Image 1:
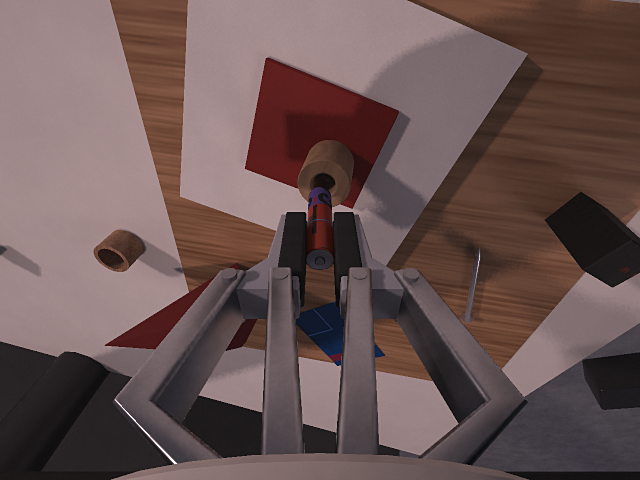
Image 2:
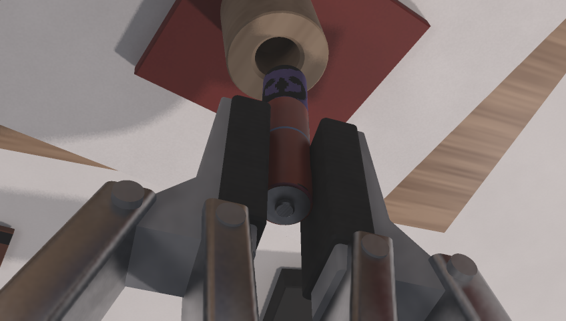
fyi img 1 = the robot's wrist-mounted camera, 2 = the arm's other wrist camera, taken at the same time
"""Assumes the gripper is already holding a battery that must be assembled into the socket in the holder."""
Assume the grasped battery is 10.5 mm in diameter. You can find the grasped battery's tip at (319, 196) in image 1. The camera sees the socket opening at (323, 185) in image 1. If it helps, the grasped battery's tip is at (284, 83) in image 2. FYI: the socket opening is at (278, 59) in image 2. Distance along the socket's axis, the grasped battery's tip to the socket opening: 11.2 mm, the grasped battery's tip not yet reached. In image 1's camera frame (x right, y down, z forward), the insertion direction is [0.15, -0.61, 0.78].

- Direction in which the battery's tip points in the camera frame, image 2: [0.00, -0.61, 0.79]
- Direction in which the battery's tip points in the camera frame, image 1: [0.00, -0.61, 0.79]

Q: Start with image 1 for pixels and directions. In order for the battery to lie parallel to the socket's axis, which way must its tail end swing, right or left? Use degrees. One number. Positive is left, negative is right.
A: 8

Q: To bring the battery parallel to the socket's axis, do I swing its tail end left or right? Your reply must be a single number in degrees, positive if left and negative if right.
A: 8

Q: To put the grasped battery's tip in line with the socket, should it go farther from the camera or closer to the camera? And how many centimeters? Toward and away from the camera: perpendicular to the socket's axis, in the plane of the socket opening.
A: 0.0 cm
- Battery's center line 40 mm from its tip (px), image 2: (284, 191)
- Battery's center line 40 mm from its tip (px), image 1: (319, 252)
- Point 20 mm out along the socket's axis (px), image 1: (317, 206)
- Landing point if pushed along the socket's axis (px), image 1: (323, 185)
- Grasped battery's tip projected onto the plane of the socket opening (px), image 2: (278, 59)
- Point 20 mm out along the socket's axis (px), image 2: (289, 103)

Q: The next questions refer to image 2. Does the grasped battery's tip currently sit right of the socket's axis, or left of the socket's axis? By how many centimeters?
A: 0.0 cm
